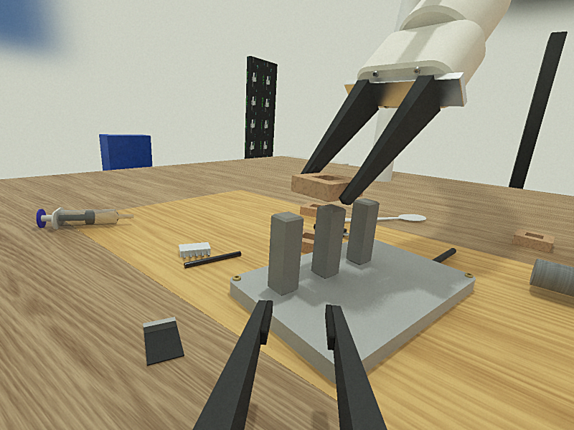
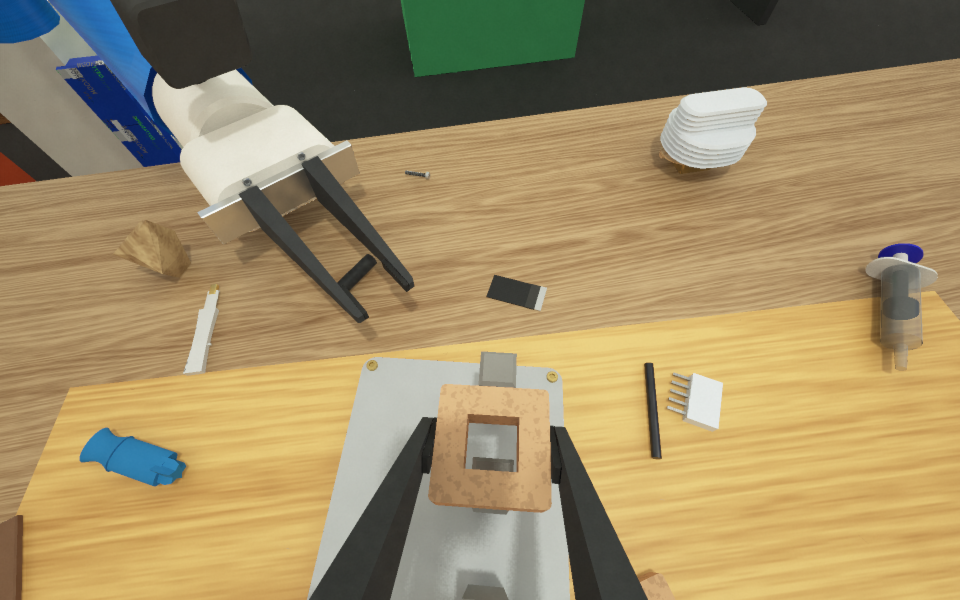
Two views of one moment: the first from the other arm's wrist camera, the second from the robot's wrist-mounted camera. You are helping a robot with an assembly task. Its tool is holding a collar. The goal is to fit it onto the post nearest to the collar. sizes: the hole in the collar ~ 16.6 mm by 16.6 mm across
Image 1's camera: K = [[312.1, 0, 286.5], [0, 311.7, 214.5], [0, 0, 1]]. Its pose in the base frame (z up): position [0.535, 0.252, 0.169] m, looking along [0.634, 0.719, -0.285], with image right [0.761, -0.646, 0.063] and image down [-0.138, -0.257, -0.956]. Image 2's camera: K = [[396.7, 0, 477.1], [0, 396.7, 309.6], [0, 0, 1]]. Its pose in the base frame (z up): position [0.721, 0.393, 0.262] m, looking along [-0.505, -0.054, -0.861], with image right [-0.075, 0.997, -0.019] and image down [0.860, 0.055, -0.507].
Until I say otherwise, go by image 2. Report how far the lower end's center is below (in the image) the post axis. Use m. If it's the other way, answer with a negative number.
-0.0081

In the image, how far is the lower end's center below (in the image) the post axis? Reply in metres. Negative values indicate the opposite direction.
-0.0081

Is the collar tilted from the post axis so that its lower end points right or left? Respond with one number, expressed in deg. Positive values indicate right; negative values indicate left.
0
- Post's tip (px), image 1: (331, 206)
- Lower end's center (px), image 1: (326, 193)
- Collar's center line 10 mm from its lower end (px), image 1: (327, 179)
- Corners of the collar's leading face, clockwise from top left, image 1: (289, 190), (324, 186), (363, 196), (328, 202)
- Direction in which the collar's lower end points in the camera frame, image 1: [-0.06, 0.96, 0.28]
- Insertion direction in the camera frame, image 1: [-0.06, 0.96, 0.28]
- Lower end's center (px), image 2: (491, 449)
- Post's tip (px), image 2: (492, 479)
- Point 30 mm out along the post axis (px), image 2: (493, 465)
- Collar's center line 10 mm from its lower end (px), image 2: (492, 442)
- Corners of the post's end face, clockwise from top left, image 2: (476, 460), (509, 463), (508, 499), (473, 497)
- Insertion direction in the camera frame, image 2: [0.02, 0.51, 0.86]
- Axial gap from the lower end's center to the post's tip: 0.0107 m
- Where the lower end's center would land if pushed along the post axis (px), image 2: (491, 455)
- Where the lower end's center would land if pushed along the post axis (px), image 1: (324, 208)
